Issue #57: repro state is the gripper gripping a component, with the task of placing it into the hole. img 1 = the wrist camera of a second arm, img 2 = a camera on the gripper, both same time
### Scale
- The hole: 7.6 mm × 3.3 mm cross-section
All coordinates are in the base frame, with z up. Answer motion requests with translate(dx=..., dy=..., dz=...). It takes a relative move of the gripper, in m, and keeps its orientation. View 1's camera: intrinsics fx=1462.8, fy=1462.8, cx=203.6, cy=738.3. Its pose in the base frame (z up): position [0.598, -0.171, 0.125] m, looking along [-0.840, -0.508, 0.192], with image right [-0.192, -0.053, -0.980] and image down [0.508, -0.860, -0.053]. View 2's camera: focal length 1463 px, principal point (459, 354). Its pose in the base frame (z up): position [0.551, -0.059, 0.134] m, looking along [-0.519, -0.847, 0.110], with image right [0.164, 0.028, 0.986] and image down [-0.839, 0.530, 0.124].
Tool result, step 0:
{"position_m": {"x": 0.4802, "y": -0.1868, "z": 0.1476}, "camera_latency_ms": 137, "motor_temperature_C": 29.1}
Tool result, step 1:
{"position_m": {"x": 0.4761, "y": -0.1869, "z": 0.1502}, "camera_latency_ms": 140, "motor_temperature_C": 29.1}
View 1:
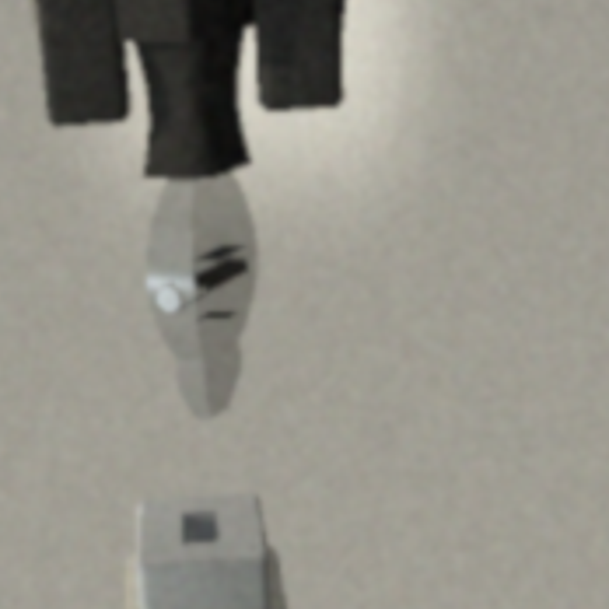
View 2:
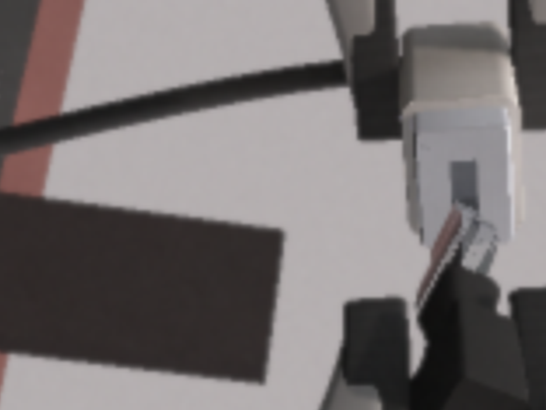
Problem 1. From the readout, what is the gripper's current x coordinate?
0.4761 m

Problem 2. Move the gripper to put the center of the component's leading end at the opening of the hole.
translate(dx=-0.0013, dy=-0.0113, dz=0.0020)

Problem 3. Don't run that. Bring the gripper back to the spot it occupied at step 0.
translate(dx=0.0041, dy=0.0001, dz=-0.0026)
